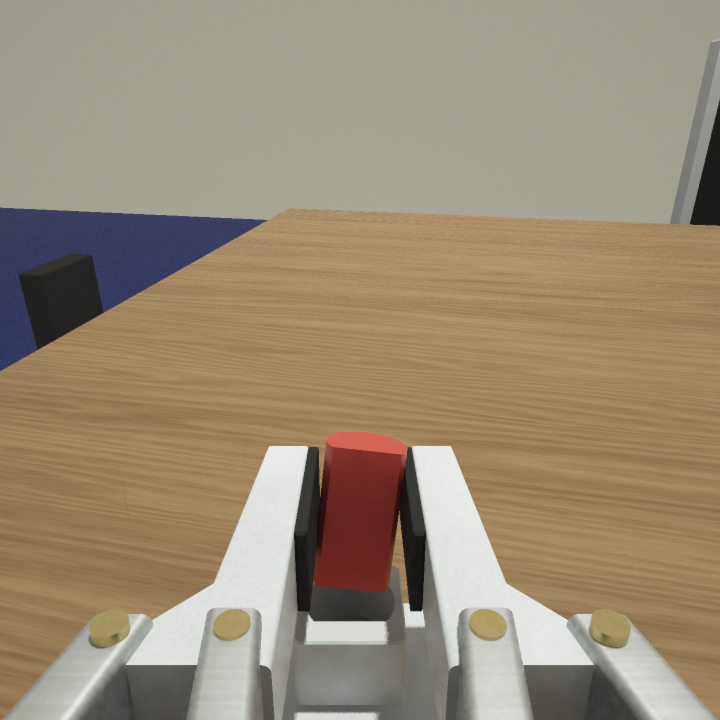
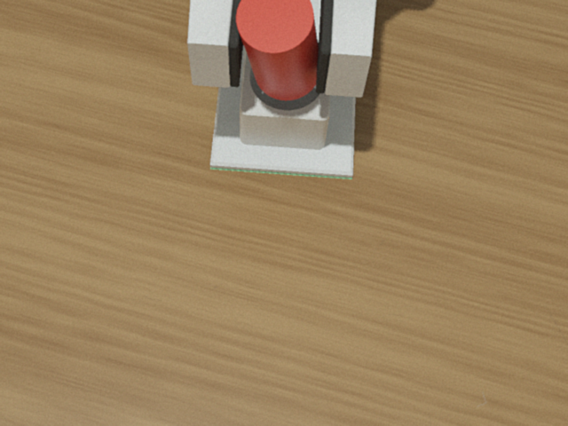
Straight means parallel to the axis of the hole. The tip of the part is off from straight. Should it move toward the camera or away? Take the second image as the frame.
toward
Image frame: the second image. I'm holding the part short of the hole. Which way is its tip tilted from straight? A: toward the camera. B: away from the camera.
B
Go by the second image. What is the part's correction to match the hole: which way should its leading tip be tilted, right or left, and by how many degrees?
Left, 7 degrees
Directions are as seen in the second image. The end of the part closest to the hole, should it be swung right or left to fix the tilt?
It should be swung left.
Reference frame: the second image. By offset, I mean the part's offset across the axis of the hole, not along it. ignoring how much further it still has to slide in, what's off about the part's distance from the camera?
it's too close
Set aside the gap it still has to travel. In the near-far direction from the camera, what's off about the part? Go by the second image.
It's too near the camera.
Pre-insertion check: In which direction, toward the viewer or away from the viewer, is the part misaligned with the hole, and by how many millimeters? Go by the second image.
Toward the viewer, 0.8 mm
